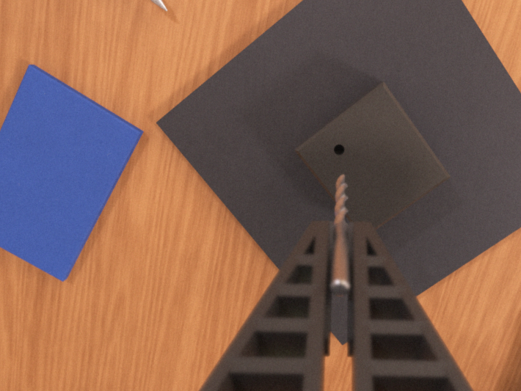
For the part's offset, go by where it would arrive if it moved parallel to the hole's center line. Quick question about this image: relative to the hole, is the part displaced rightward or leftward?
It's displaced rightward.

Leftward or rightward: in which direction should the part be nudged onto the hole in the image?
Leftward

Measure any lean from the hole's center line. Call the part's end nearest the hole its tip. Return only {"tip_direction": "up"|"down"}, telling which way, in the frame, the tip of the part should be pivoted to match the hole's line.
{"tip_direction": "down"}

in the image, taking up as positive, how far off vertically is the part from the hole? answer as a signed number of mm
-2.4 mm

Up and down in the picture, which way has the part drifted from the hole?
Down

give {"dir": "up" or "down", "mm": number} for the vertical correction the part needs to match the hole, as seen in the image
{"dir": "up", "mm": 2.4}
